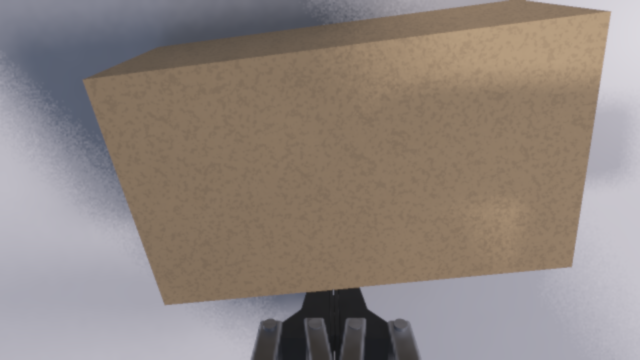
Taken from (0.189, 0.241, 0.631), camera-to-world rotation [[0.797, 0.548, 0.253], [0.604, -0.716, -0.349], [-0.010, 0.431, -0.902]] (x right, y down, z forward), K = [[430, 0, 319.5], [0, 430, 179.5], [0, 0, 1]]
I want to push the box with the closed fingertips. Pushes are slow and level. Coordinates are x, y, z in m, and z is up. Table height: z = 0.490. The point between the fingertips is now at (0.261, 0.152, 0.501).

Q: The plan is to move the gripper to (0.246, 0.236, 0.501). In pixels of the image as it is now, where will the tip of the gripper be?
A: (462, 110)

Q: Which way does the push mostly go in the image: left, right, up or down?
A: up

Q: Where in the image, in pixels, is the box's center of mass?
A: (346, 147)

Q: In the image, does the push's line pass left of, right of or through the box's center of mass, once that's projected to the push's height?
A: Right of it

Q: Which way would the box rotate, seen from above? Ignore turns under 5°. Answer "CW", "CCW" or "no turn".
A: CCW
